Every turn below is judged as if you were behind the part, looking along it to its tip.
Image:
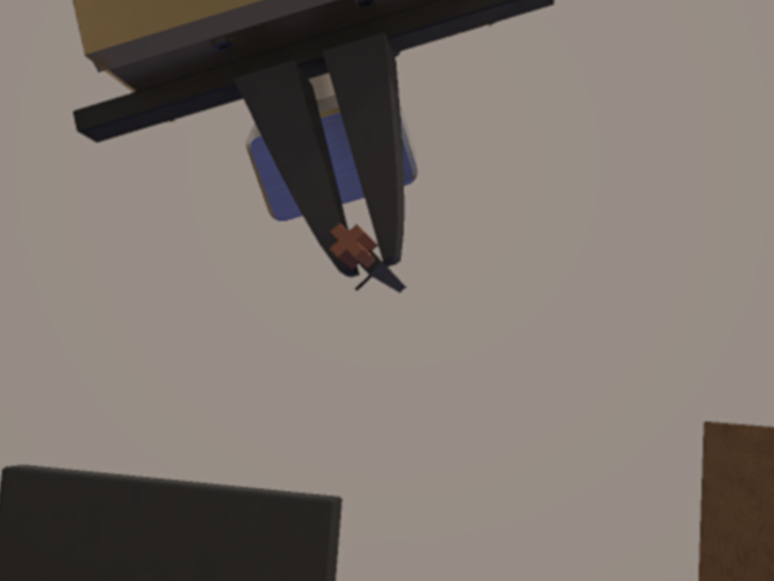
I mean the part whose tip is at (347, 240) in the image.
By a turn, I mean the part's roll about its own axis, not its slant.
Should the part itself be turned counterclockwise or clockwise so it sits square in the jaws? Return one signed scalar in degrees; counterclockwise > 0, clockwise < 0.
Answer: 27.3

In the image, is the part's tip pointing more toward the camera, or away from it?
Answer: toward

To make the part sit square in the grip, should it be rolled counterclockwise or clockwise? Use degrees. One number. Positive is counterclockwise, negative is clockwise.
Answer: 27.3
